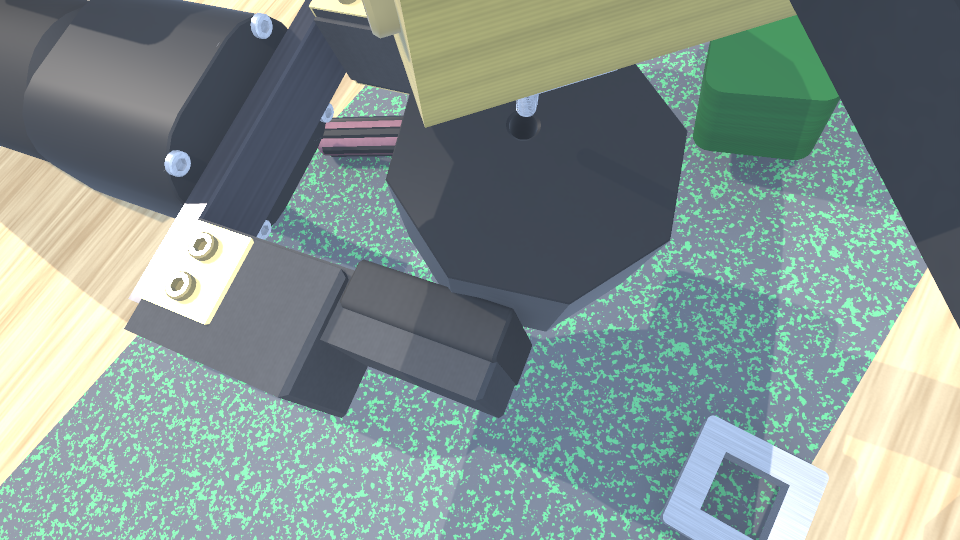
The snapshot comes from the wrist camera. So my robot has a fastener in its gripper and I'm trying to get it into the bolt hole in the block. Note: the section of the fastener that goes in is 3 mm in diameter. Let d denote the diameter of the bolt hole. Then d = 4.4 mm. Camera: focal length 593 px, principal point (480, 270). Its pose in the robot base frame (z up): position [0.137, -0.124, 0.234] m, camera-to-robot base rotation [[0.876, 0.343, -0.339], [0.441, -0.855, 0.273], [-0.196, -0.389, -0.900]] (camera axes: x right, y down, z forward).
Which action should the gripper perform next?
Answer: It's lined up and straight, so slide it straight in.
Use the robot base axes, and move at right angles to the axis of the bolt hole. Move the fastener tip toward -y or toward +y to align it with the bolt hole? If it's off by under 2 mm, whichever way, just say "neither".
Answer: neither
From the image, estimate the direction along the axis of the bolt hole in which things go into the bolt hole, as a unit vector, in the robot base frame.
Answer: [-0.25, 0.07, -0.96]
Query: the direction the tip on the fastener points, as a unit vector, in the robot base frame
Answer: [-0.25, 0.07, -0.96]
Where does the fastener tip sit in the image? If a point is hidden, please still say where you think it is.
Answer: (526, 108)
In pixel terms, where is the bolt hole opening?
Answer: (523, 125)
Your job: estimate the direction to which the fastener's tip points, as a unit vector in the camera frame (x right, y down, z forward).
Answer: [0.00, 0.23, 0.97]
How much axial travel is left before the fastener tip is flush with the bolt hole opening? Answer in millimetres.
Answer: 5.2 mm
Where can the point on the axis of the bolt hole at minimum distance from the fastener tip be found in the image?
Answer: (526, 108)
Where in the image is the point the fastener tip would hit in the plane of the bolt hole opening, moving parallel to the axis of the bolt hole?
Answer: (523, 125)
